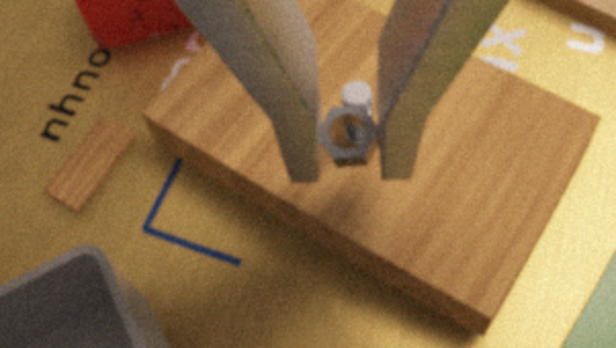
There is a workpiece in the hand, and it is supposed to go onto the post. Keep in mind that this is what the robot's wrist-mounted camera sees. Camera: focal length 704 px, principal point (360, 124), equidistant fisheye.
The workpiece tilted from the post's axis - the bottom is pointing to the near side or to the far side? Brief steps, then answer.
Bottom at (351, 141)
10 mm back along its center line: (345, 125)
If it were straight, that would be at (349, 118)
The difference has a component of 6.4 px to the near side
At about 3.69 px/mm, that's 6.4 / 3.69 = 1.7 mm
Its back end leans asin(1.7 / 10) = 10° that way, so its bottom points to the far side
Answer: Far side

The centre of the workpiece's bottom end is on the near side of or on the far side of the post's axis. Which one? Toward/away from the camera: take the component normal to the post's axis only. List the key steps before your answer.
Bottom at (351, 141), post at (356, 92)
Gap along the axis ≈ 3.4 mm
Pushed straight on, it lands at (352, 149)
Its miss has a component of 56.2 px to the near side
Scale that way ≈ 3.34 px/mm
Offset = 56.2 / 3.34 = 16.8 mm
Answer: Near side
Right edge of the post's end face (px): (371, 91)
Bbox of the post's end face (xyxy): [341, 80, 371, 104]
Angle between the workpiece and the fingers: 16°
